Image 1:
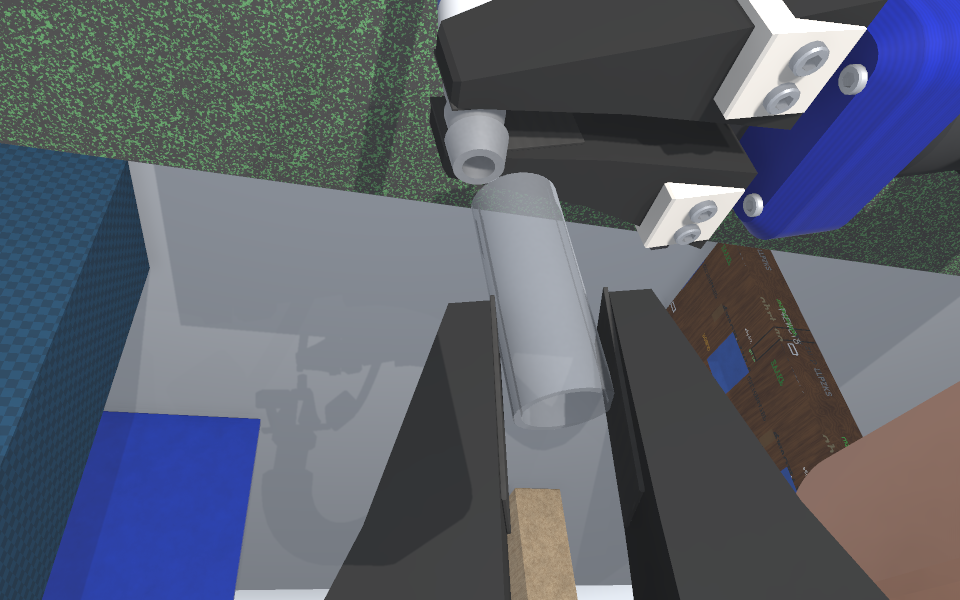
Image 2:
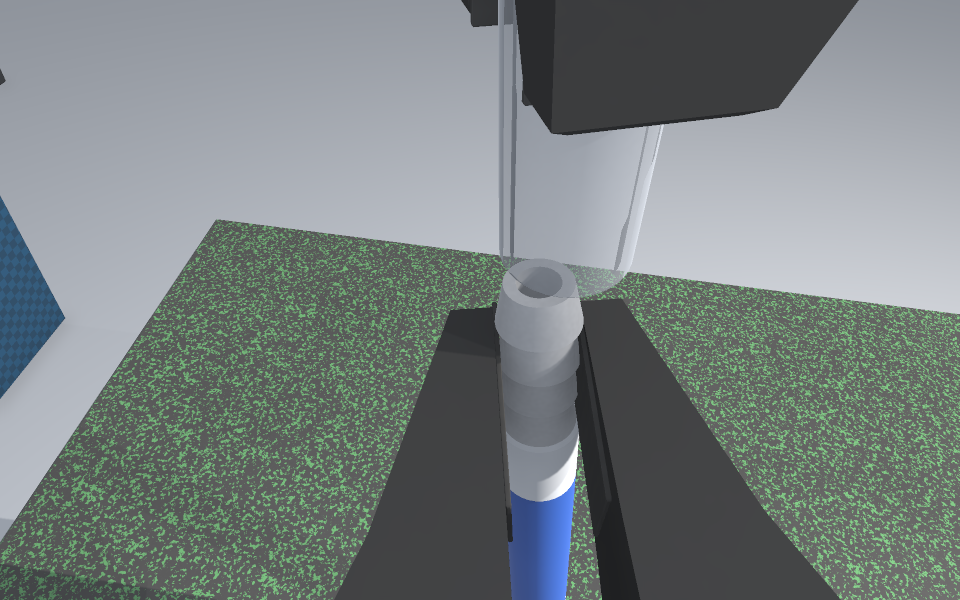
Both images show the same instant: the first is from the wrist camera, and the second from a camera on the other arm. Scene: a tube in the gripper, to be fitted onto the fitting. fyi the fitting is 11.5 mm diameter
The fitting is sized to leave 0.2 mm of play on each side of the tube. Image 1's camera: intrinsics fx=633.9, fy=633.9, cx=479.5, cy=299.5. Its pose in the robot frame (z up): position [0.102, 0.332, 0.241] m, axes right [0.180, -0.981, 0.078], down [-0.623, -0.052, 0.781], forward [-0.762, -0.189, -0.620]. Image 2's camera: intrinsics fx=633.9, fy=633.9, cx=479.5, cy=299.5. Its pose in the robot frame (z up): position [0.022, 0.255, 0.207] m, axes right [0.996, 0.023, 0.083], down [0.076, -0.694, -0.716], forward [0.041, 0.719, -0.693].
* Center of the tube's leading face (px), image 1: (513, 201)
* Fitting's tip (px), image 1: (478, 167)
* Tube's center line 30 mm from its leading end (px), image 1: (554, 365)
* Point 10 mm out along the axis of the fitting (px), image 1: (481, 213)
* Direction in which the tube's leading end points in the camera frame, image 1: [-0.16, -0.84, 0.51]
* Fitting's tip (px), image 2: (539, 282)
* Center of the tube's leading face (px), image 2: (565, 249)
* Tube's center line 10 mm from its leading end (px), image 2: (573, 174)
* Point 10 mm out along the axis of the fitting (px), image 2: (539, 215)
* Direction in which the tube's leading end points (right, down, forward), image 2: [0.03, 0.64, 0.77]
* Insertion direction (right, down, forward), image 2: [0.06, 0.72, 0.69]
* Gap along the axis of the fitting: 9 mm
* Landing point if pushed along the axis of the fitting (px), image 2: (562, 309)
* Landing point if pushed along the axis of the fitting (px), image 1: (509, 159)
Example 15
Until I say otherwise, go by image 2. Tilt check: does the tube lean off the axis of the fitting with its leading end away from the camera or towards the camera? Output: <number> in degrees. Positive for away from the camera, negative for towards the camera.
6
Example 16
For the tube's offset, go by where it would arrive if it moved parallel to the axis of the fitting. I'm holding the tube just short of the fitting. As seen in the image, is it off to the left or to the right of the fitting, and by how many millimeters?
To the right, 3 mm
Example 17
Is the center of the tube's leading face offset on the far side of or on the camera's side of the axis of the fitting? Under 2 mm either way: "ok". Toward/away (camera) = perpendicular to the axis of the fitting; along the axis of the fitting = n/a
Camera's side
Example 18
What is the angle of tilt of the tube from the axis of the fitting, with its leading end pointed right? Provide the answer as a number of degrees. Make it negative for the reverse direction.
-3
